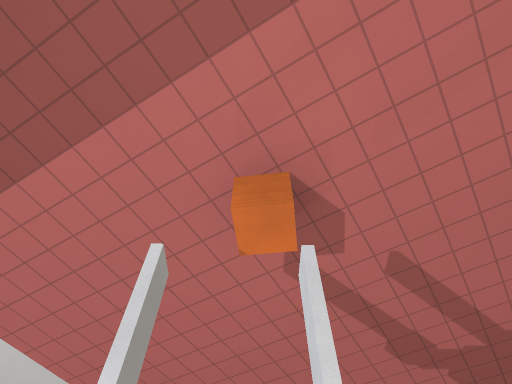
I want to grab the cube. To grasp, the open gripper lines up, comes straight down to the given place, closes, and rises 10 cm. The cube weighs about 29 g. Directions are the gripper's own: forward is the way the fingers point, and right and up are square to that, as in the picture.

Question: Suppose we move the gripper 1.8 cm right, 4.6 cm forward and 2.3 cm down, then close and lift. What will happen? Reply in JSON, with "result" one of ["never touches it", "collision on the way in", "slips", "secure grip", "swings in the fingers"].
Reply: {"result": "secure grip"}

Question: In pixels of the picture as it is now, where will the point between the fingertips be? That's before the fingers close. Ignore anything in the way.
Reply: [269, 235]

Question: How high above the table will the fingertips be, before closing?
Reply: 1.3 cm
